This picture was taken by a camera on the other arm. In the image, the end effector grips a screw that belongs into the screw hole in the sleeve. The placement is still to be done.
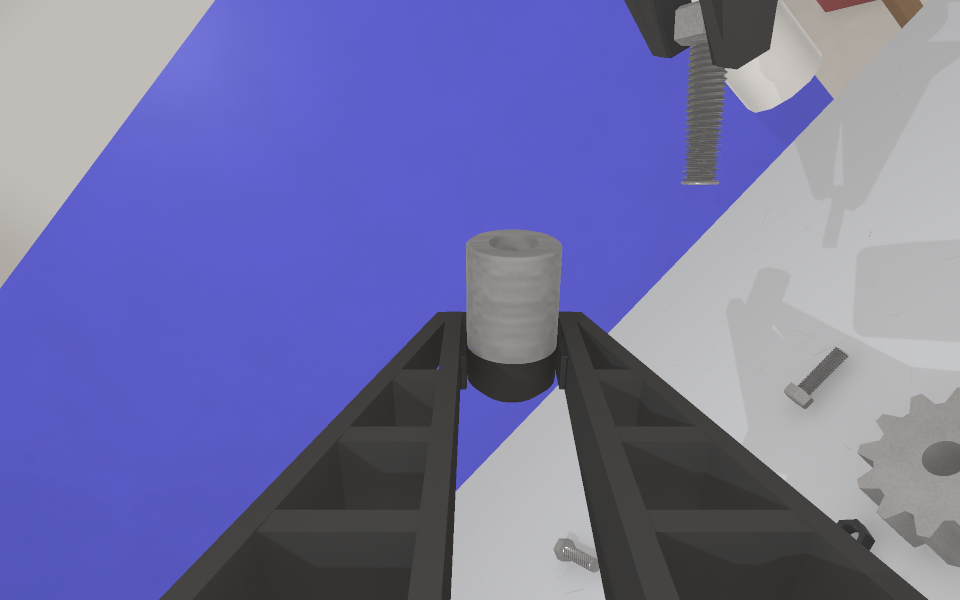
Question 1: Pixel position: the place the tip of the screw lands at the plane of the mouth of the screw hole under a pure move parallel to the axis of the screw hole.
(694, 218)

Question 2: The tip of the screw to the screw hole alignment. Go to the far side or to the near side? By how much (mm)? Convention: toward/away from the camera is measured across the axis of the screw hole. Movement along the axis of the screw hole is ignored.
Near side, 19.1 mm

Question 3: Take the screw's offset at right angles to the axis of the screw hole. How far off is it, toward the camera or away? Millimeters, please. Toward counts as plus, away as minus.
-19.1 mm

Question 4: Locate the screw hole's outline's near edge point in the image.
(509, 250)

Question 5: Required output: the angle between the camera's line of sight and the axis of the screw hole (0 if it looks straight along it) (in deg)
72.1 deg

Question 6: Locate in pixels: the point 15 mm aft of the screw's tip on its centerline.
(706, 85)

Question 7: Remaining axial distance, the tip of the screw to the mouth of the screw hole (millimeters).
5.7 mm

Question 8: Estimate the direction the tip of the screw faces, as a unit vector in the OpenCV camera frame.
[0.02, 0.98, 0.22]

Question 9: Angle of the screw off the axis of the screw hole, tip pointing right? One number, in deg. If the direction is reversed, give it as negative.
+3.2

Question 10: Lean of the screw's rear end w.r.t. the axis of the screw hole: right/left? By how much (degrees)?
Left, 3.2 deg

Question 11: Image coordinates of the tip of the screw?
(699, 184)

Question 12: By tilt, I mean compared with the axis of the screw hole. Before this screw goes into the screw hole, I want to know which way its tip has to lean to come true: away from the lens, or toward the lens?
Away from the lens

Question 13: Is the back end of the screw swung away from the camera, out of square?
Yes

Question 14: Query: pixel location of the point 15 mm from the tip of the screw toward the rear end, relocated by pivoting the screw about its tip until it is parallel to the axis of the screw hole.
(714, 84)

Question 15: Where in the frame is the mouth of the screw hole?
(514, 242)
